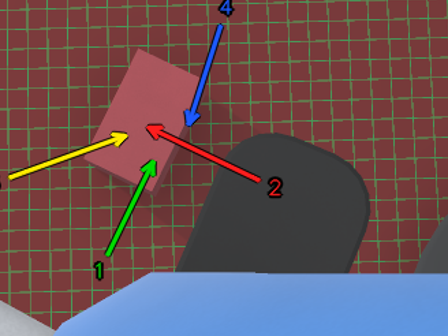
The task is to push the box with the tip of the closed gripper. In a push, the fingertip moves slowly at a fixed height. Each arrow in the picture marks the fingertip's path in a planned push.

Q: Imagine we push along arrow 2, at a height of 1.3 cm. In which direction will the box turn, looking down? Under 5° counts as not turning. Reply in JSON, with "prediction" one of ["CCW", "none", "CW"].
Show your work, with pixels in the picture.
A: The push goes from [258, 180] to [149, 127].
In the picture, it goes mostly left.
The center of mass is at [147, 125].
The push's line passes through the center of mass.
Pushing left, through the center of mass, slides it with almost no turn.
Answer: {"prediction": "none"}
